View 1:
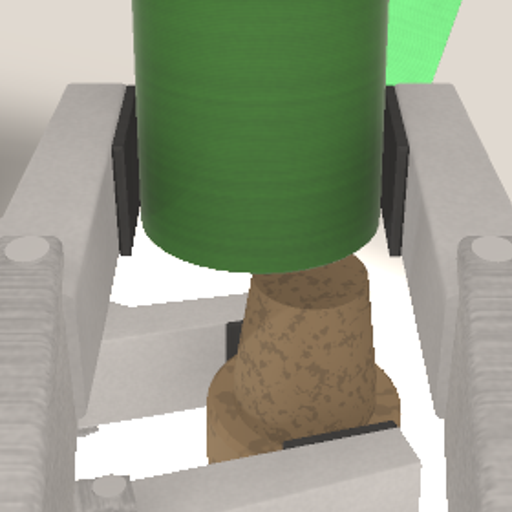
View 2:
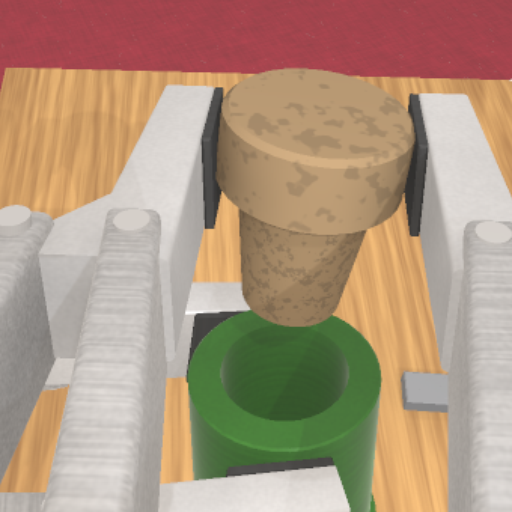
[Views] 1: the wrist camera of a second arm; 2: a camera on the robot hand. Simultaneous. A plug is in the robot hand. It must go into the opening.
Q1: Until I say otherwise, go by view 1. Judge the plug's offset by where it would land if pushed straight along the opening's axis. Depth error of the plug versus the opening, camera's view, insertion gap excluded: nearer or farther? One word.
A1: farther

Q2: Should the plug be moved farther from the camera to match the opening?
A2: No

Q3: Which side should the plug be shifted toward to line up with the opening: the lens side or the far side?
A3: the lens side

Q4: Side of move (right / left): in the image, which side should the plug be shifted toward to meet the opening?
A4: Left

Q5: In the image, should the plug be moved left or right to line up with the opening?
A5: Left

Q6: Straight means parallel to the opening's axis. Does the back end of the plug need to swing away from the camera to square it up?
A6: No
